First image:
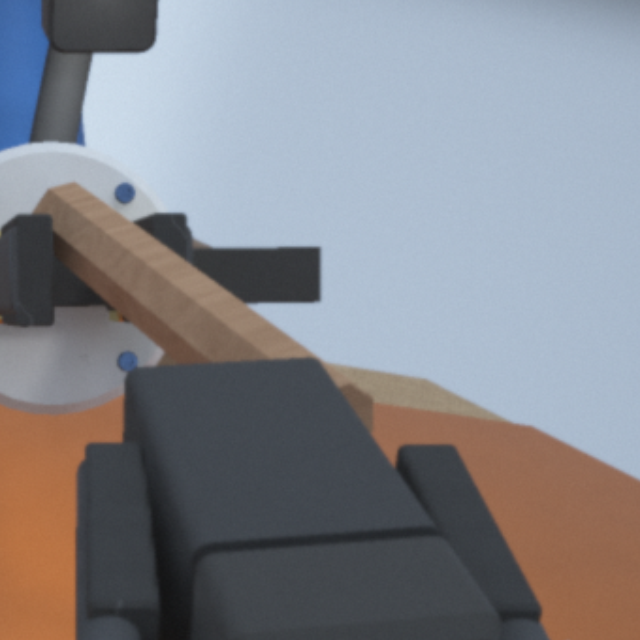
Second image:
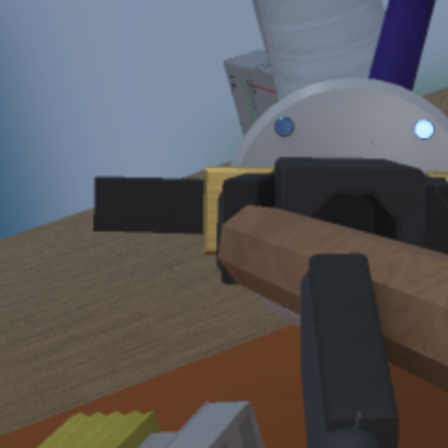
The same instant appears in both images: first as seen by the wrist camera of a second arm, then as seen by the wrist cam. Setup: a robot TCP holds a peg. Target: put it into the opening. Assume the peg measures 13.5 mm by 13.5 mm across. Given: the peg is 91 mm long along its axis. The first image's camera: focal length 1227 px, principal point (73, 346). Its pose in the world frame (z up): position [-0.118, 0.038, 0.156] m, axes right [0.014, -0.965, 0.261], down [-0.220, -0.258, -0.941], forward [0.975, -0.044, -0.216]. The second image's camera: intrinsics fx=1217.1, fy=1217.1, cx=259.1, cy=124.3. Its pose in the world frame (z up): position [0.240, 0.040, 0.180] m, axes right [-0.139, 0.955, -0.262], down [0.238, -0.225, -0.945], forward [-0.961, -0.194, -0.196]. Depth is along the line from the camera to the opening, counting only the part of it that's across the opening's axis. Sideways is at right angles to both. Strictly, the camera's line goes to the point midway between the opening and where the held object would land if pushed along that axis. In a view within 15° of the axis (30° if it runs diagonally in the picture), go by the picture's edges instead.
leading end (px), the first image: (333, 430)
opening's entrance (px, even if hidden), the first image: (218, 448)
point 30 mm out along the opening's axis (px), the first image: (170, 346)
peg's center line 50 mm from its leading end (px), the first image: (162, 294)
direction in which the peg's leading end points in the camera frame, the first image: [0.40, 0.40, -0.82]
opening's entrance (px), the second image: (353, 238)
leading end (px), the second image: (257, 245)
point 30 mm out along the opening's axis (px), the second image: (371, 258)
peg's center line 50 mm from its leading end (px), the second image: (363, 286)
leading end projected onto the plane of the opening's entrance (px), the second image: (256, 243)
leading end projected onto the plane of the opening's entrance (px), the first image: (343, 446)

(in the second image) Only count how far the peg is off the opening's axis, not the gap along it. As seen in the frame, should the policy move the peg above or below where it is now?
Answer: Above

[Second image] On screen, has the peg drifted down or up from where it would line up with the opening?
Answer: Down

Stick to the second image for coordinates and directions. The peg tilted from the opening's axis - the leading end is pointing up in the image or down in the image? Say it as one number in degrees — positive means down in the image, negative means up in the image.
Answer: -1

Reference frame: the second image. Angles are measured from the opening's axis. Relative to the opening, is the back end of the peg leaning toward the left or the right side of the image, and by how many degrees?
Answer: Toward the right side, 16 degrees

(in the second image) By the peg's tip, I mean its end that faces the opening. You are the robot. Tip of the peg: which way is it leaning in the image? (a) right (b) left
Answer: b
